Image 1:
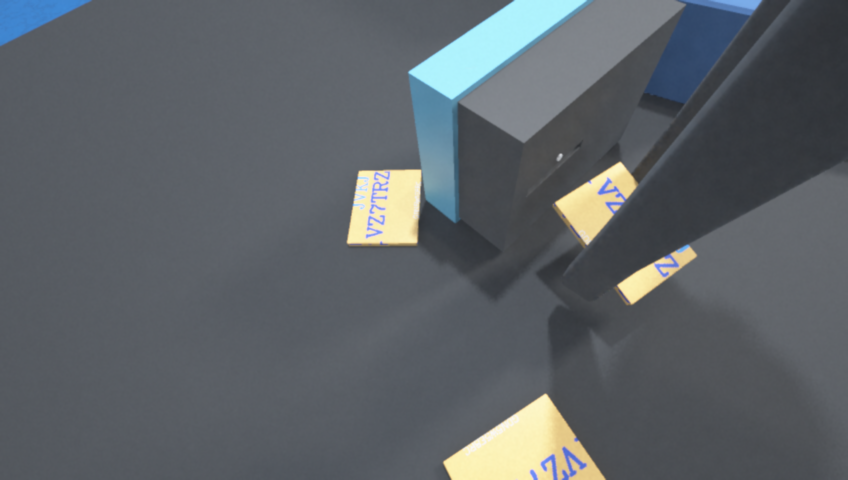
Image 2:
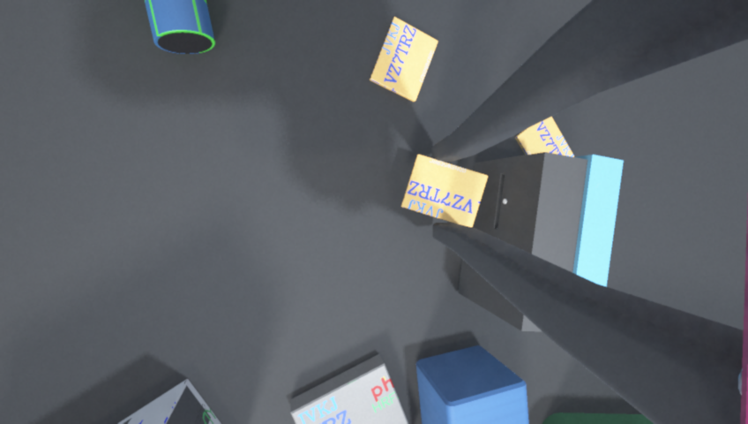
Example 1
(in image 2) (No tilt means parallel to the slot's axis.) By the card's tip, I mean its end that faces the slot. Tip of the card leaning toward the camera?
Yes
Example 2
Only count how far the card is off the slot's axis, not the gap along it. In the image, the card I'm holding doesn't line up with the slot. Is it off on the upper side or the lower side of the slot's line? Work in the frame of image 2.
lower
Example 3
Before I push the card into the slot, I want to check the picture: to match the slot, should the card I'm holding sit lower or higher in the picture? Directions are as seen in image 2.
higher
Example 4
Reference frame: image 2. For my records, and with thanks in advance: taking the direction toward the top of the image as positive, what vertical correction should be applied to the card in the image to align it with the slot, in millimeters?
+2 mm
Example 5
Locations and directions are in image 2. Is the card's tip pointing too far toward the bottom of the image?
Yes
